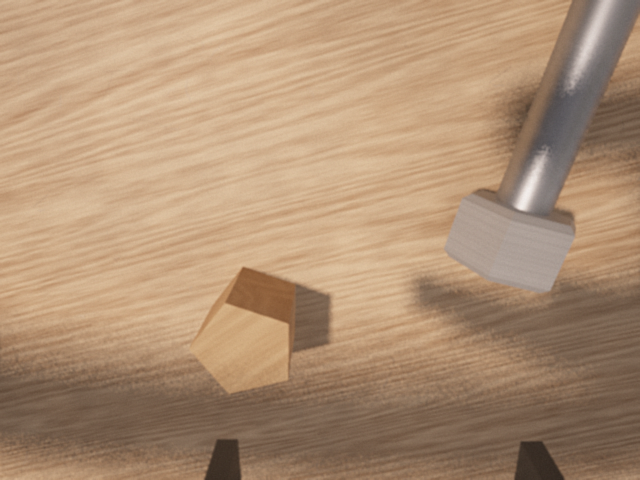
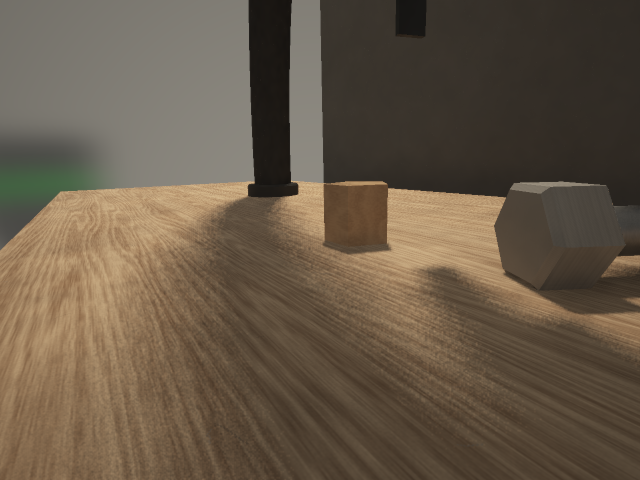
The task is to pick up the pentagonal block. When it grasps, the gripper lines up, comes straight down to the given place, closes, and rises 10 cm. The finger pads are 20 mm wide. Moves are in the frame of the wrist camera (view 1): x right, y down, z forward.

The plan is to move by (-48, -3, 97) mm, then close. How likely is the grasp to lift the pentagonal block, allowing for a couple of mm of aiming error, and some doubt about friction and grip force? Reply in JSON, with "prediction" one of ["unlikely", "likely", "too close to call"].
{"prediction": "unlikely"}

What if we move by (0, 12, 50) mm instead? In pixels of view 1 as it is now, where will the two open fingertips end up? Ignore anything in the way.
(267, 431) and (449, 432)

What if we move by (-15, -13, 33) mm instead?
(209, 371) and (413, 371)
